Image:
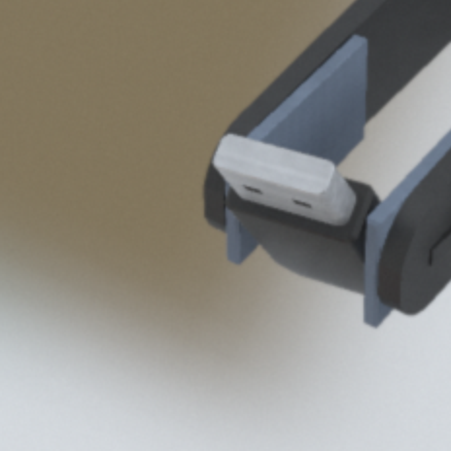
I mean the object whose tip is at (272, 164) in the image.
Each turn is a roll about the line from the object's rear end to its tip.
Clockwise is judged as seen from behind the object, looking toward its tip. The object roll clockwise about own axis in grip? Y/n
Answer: Yes
